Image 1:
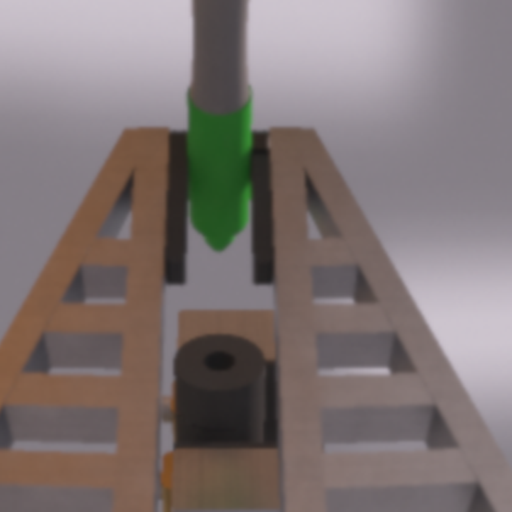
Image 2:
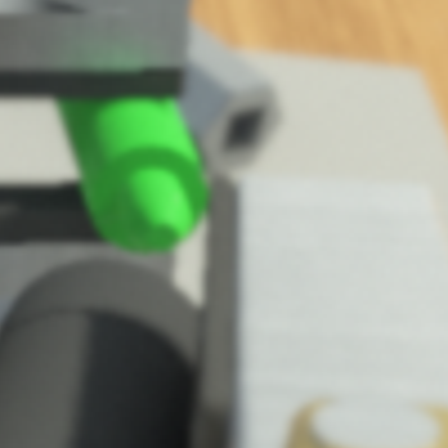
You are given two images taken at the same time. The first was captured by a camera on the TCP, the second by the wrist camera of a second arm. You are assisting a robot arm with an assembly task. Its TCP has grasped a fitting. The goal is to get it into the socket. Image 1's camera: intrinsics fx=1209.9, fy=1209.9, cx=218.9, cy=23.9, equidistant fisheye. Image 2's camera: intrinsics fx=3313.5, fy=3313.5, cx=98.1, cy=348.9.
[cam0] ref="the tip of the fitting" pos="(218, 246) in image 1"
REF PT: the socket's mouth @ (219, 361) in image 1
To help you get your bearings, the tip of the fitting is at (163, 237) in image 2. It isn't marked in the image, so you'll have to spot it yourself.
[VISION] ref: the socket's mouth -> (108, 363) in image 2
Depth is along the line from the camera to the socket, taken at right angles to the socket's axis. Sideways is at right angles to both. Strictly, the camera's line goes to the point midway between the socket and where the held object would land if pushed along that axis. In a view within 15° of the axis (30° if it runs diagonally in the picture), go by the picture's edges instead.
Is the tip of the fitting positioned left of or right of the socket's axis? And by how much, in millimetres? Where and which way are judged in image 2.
Right, 0.1 mm

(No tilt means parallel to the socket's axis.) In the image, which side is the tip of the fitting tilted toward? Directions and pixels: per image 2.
Right
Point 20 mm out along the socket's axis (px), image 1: (219, 219)
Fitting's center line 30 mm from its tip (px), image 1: (220, 45)
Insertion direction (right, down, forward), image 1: [0.00, 0.92, 0.39]
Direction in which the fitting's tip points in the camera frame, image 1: [0.00, 0.76, 0.65]
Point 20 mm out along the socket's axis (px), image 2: (173, 211)
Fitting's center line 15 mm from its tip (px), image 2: (124, 133)
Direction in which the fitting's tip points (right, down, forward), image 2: [0.13, 0.42, -0.90]
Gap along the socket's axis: 16.4 mm
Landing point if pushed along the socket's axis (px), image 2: (109, 364)
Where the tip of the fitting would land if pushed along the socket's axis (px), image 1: (219, 360)
